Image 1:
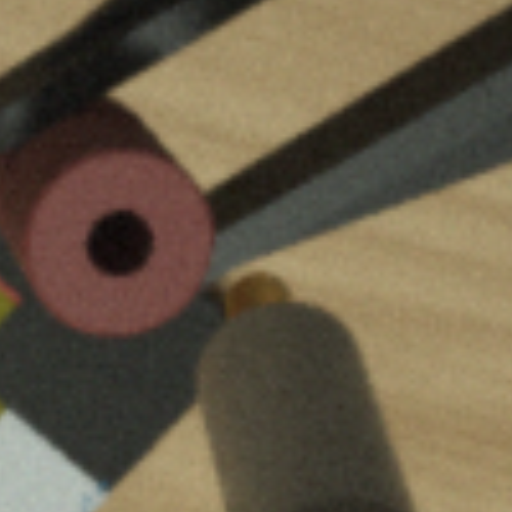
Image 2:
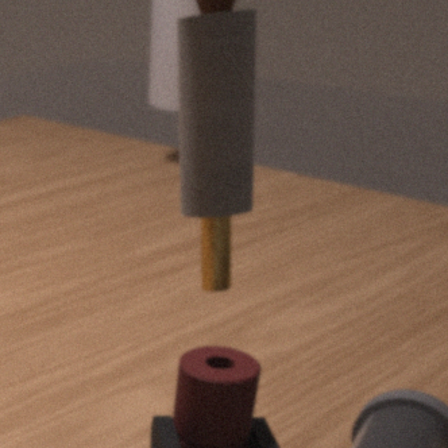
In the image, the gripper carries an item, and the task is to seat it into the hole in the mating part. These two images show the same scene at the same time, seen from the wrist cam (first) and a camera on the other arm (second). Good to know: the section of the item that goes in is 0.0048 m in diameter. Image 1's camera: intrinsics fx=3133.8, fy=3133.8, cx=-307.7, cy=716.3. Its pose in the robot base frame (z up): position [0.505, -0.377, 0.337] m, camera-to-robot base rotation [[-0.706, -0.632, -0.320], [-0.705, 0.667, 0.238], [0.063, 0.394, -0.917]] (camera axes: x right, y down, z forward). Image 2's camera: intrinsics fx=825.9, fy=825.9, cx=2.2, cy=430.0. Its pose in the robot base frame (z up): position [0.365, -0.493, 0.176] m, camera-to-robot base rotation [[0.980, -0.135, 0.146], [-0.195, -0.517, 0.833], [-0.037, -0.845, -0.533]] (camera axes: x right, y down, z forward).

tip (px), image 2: (216, 288)
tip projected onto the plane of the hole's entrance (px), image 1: (210, 245)
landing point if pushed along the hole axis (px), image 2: (204, 377)
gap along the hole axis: 17.0 mm
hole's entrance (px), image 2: (220, 362)
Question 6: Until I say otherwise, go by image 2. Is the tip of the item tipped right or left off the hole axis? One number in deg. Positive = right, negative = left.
7.2
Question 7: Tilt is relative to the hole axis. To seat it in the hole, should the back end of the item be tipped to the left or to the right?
right
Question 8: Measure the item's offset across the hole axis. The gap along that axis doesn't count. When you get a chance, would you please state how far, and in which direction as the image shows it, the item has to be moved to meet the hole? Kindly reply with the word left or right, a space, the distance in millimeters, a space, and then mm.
right 2.4 mm
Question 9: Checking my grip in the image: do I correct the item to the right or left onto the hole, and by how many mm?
Right, 2.4 mm
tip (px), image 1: (257, 301)
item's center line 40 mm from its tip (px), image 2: (216, 24)
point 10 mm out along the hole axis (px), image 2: (227, 312)
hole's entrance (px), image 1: (120, 243)
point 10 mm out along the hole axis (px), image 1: (143, 276)
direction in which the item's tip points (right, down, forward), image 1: [0.03, -0.52, 0.85]
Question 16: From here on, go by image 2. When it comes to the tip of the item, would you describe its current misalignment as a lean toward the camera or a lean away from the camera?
Toward
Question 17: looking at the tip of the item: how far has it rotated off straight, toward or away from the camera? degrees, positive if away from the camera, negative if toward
-7.1°
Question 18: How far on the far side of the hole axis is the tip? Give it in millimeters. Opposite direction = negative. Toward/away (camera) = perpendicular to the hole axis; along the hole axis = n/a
-6.6
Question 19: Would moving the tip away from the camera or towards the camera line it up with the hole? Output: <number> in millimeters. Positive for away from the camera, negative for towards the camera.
6.6
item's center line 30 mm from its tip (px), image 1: (314, 493)
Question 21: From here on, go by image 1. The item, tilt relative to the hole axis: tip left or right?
right
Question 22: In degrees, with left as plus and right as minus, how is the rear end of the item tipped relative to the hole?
+4.4°
